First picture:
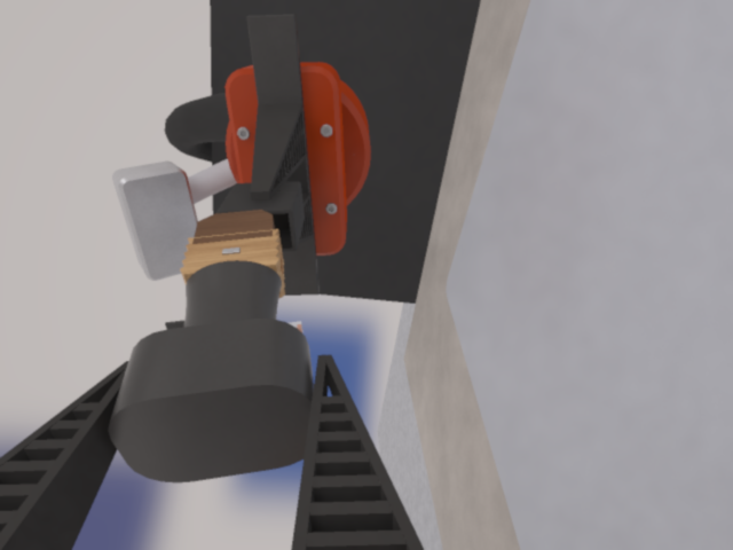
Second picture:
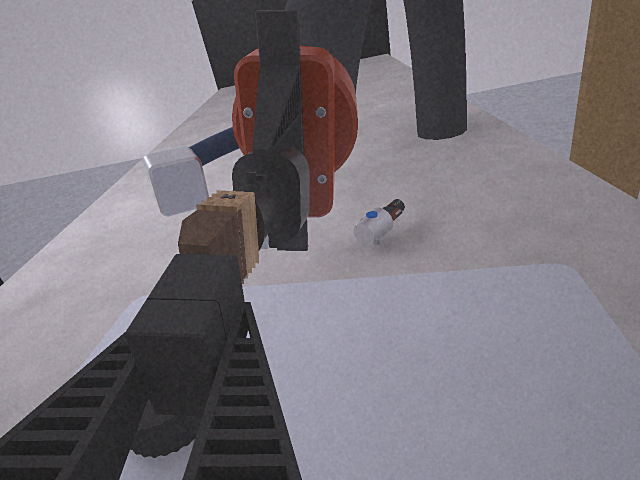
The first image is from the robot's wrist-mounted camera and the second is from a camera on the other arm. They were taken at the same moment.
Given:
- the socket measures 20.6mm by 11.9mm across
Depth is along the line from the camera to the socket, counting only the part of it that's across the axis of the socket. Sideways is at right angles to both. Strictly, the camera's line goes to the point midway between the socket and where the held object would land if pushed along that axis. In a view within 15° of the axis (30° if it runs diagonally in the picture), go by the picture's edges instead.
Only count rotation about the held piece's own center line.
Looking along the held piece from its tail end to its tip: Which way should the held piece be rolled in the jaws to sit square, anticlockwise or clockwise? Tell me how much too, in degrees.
Anticlockwise, 1 deg
